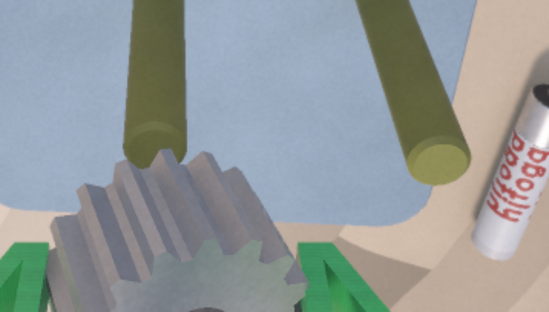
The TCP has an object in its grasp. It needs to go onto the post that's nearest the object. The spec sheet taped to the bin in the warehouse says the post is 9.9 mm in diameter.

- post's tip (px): (155, 151)
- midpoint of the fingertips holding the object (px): (173, 259)
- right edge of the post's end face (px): (181, 151)
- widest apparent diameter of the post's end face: 53 px
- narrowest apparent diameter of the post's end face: 41 px
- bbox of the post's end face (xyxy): [128, 130, 181, 171]
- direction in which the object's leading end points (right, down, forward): [-0.31, -0.41, 0.86]
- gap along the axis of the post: 17.6 mm
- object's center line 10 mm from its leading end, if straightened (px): (152, 300)
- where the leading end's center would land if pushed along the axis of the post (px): (155, 159)
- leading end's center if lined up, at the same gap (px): (152, 234)
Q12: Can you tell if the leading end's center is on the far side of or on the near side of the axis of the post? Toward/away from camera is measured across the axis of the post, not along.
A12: far side
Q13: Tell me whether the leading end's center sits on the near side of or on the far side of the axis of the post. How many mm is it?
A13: 1.6 mm to the far side
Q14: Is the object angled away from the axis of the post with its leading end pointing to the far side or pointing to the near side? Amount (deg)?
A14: 2.7 deg to the far side
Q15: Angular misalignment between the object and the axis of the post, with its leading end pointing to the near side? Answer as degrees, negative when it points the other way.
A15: -2.7
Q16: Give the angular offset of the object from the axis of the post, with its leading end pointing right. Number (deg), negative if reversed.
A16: -17.8
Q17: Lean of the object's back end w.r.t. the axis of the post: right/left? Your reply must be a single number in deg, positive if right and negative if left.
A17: 17.8
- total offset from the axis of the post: 1.6 mm
